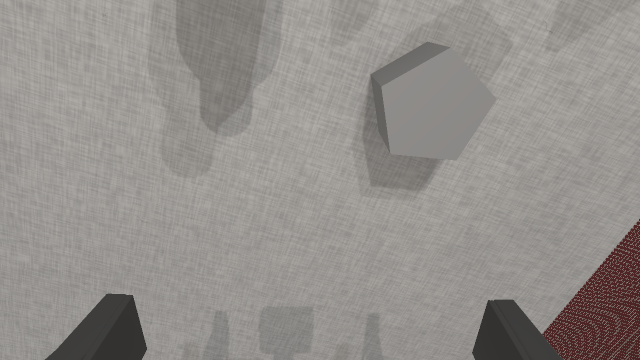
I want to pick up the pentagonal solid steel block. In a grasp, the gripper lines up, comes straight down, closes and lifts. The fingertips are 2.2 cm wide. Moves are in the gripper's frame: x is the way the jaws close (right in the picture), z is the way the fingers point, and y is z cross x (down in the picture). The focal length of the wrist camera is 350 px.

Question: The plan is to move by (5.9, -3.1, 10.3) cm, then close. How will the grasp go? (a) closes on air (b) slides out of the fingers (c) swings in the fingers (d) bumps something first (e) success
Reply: e

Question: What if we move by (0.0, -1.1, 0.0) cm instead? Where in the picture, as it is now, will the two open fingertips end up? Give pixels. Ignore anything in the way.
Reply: (133, 293) and (487, 299)

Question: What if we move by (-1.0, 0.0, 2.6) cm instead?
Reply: (147, 265) and (423, 269)
